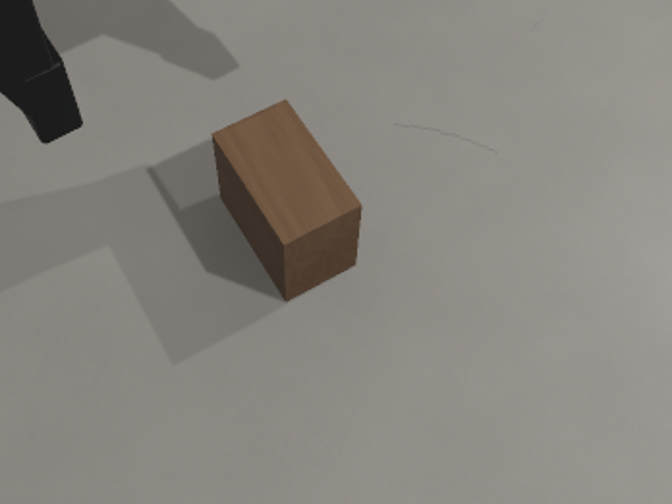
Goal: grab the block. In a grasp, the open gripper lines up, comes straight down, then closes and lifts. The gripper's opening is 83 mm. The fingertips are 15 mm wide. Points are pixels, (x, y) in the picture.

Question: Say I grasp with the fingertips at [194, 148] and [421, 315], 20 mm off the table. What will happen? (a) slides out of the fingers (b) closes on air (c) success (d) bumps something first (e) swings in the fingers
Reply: c
